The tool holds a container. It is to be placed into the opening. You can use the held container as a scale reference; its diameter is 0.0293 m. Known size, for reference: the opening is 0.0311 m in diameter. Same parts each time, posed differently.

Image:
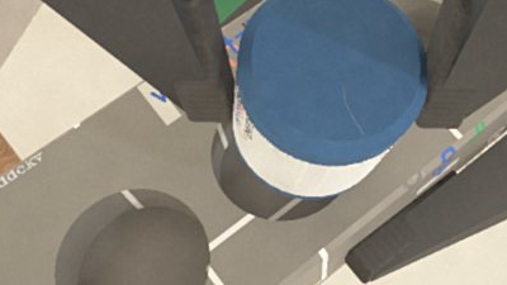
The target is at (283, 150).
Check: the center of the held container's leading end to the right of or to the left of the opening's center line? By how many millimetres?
Right, 5 mm
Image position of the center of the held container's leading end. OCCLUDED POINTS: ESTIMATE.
(307, 128)

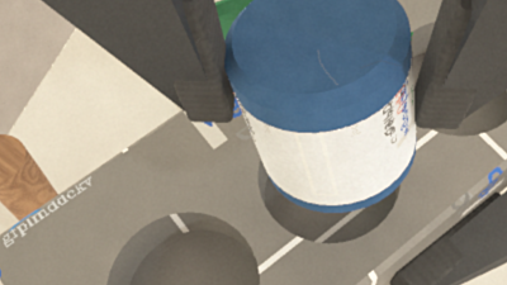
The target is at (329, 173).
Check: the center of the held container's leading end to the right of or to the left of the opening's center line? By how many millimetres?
Right, 2 mm
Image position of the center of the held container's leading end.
(340, 151)

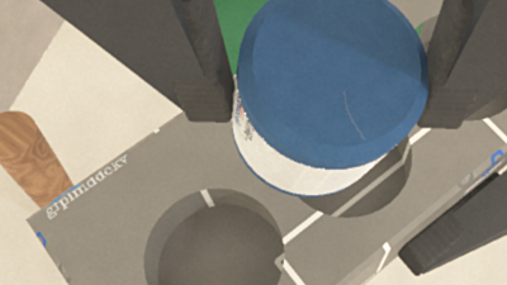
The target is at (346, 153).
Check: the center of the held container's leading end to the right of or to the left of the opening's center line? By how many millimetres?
Left, 9 mm
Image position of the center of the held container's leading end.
(306, 126)

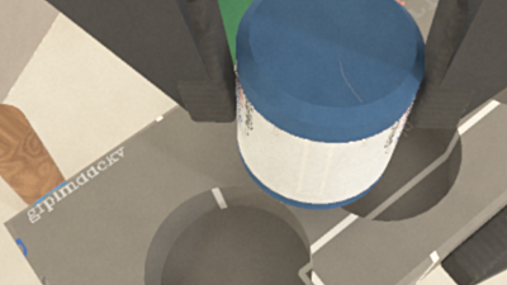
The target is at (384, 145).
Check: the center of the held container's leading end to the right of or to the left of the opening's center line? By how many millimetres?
Left, 14 mm
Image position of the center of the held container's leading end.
(313, 144)

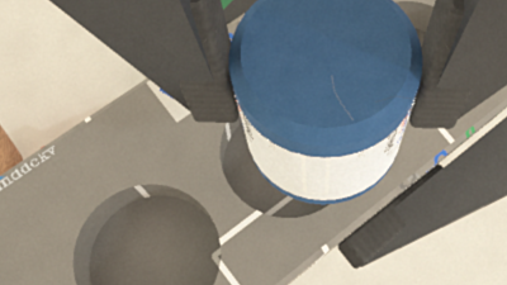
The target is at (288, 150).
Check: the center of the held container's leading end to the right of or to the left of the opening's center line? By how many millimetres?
Right, 6 mm
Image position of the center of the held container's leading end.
(323, 135)

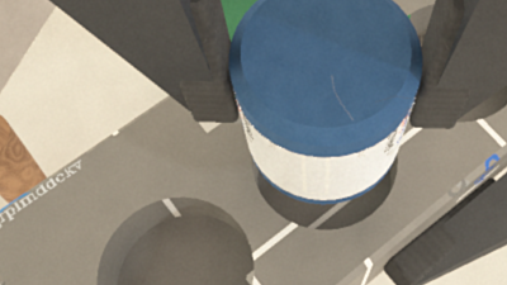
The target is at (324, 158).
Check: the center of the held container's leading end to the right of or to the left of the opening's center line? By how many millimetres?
0 mm
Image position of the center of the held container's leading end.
(323, 135)

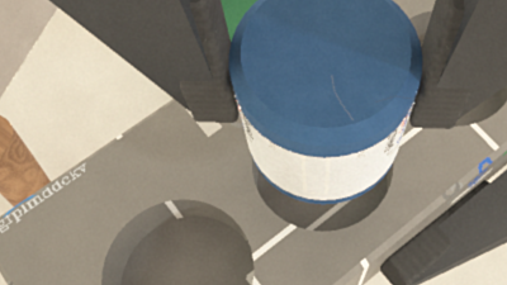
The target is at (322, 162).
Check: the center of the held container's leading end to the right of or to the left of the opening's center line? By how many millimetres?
0 mm
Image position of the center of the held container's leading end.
(323, 135)

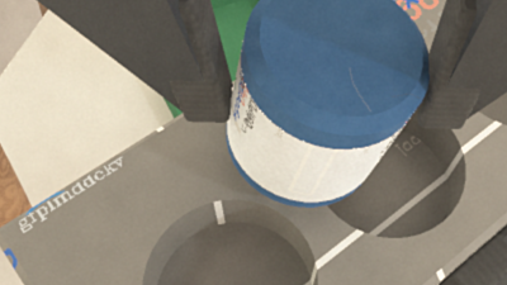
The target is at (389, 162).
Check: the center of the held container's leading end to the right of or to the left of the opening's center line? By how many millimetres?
Left, 18 mm
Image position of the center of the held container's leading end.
(300, 140)
